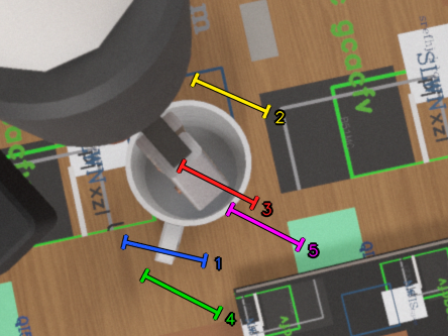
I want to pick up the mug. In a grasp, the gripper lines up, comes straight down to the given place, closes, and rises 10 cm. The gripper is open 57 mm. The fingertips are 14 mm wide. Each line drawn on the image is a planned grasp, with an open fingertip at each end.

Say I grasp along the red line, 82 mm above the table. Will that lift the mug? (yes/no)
yes
